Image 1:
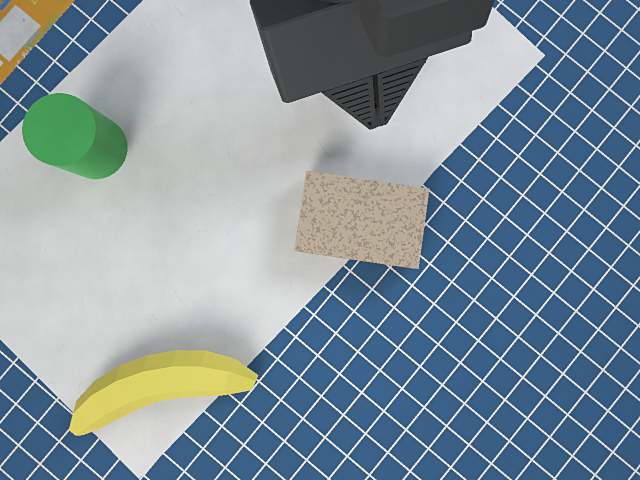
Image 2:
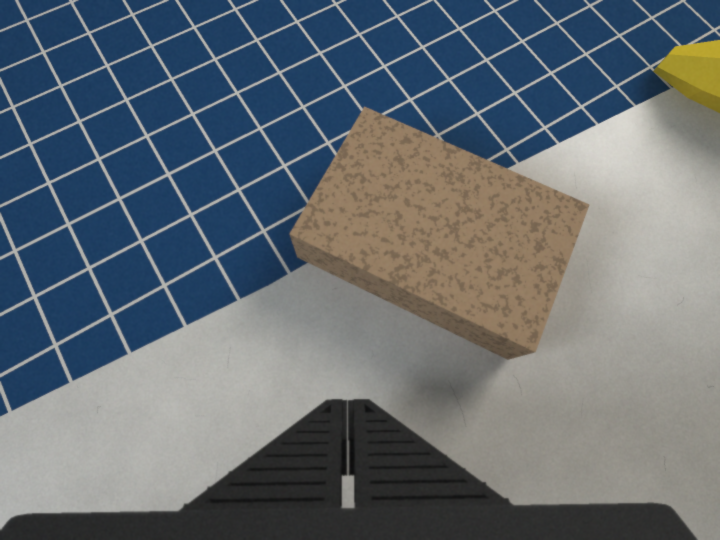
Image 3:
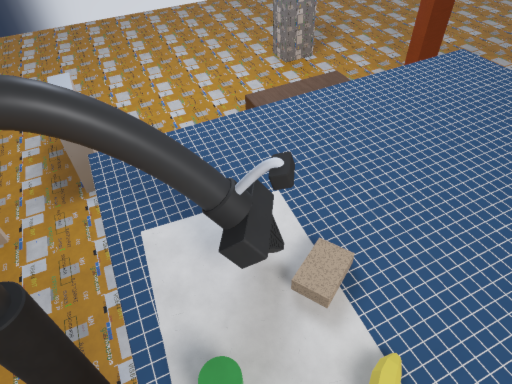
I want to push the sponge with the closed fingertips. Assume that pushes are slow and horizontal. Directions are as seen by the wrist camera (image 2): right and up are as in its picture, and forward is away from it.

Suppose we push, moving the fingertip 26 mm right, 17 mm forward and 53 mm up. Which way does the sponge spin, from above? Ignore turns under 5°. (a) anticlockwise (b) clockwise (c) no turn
c
